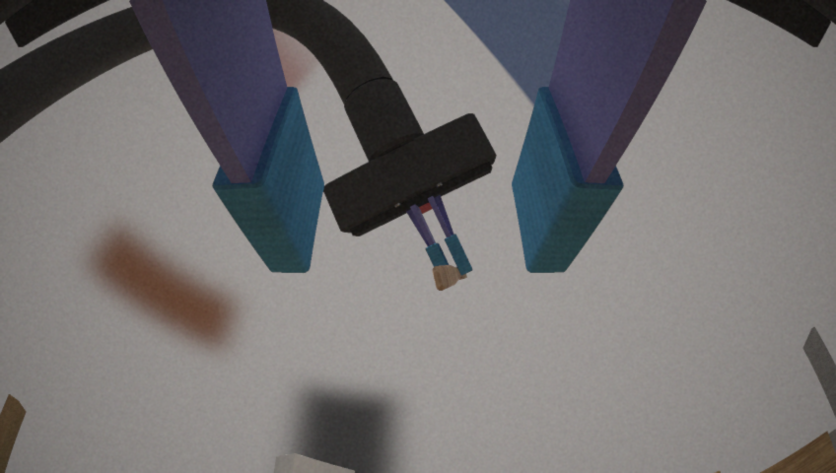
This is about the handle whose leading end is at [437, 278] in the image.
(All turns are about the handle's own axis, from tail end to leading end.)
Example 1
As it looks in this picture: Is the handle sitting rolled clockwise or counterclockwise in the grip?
clockwise
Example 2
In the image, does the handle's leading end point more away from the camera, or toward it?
toward
